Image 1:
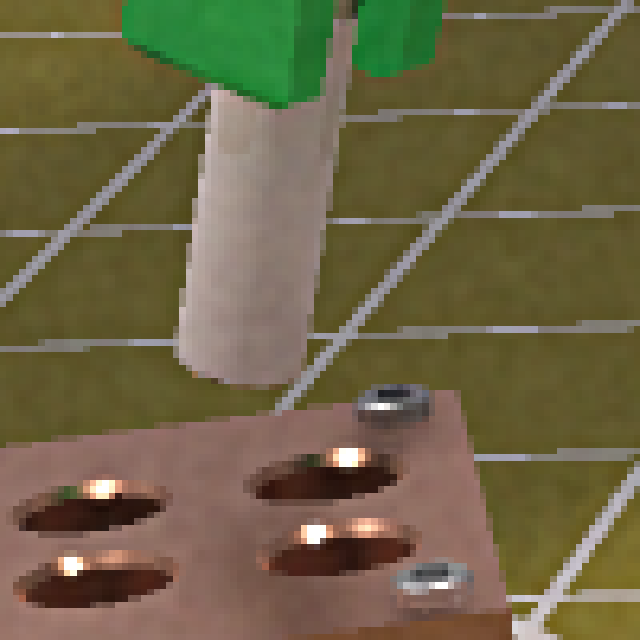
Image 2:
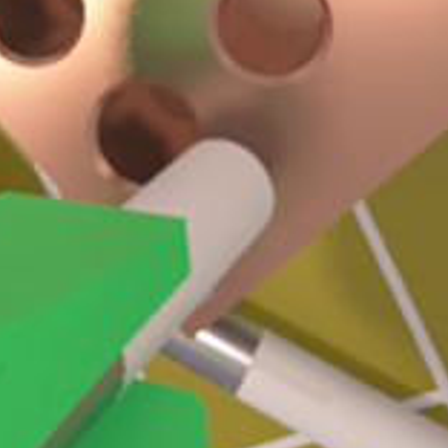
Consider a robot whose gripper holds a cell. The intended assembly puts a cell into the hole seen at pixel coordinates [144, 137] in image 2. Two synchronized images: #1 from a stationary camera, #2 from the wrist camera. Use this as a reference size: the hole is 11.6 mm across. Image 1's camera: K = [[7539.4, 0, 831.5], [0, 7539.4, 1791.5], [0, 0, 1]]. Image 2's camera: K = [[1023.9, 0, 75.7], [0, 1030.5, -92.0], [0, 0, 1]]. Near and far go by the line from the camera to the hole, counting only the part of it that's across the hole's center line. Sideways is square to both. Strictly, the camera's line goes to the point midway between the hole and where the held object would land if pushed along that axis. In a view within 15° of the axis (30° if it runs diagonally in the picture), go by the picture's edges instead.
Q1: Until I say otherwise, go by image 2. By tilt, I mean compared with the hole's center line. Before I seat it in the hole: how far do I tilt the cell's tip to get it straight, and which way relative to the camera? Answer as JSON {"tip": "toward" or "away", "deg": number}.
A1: {"tip": "away", "deg": 13}

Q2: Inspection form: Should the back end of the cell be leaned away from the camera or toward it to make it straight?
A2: The back end should be leaned 13° toward the camera.

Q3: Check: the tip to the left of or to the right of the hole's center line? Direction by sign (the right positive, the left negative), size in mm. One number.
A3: +10.0

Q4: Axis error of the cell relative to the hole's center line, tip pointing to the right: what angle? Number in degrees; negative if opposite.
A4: +10
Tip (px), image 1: (238, 364)
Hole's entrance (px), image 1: (326, 477)
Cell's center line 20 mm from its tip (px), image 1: (273, 129)
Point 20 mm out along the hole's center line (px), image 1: (294, 233)
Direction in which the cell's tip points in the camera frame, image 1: [-0.18, 0.84, 0.52]
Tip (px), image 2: (226, 188)
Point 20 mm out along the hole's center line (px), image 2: (97, 197)
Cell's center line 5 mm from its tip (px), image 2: (205, 208)
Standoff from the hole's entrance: 7.6 mm
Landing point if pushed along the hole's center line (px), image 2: (235, 165)
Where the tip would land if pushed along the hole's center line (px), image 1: (250, 454)

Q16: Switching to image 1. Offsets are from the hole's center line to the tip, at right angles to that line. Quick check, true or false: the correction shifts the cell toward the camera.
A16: True

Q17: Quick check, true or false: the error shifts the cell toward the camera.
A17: False
